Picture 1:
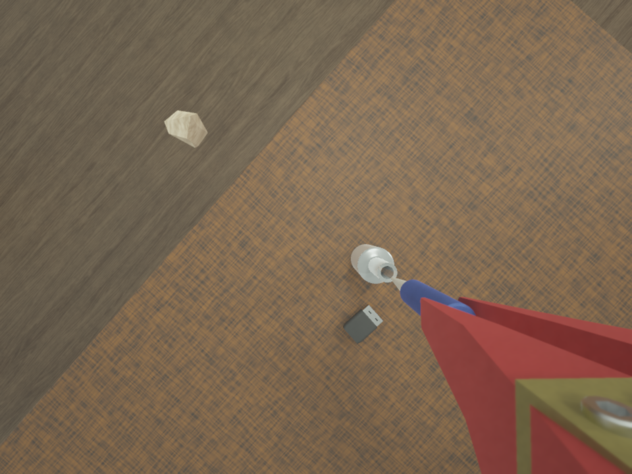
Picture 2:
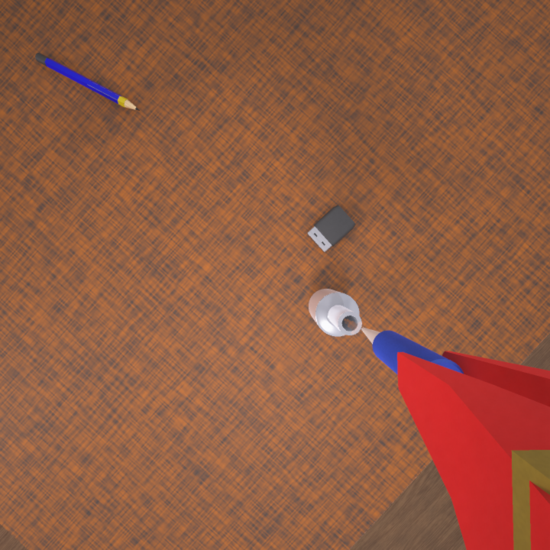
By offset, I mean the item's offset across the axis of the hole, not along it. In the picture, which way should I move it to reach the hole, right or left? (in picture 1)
right

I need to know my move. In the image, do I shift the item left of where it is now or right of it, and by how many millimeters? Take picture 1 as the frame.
Right of it, 3 mm
